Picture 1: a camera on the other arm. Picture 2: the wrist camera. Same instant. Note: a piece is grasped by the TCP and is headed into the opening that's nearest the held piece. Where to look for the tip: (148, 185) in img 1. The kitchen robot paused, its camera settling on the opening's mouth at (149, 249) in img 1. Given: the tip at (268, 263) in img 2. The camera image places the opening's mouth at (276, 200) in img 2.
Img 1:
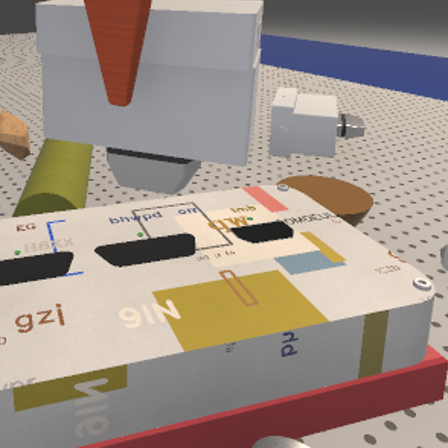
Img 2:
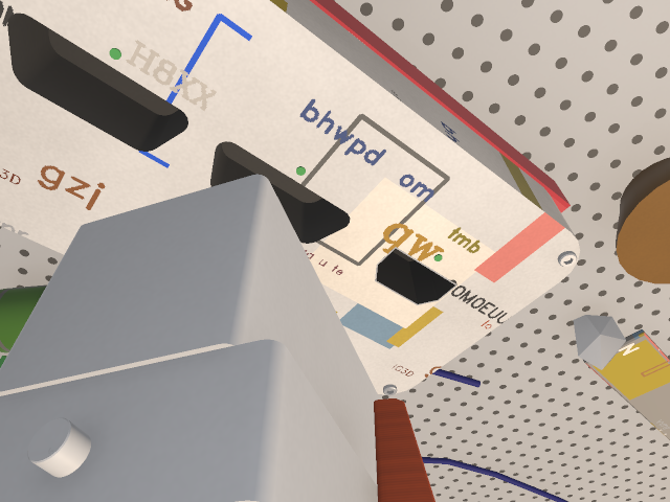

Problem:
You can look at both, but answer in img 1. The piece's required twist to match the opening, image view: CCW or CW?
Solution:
CCW
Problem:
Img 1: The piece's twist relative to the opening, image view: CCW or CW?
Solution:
CW
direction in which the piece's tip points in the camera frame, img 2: [0.00, -0.67, 0.74]
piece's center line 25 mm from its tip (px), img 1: (150, 108)
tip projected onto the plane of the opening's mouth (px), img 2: (275, 198)
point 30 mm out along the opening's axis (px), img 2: (265, 295)
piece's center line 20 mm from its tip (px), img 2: (256, 350)
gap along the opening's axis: 22 mm
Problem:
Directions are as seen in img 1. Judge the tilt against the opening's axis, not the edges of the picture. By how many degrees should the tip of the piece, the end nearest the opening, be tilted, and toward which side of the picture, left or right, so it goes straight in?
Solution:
2° to the right
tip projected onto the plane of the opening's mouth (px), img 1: (148, 249)
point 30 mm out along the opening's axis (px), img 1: (149, 161)
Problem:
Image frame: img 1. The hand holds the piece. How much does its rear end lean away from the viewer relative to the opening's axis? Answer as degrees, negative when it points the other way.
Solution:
-3
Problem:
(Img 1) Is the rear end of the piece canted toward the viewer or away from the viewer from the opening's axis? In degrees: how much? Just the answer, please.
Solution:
3° toward
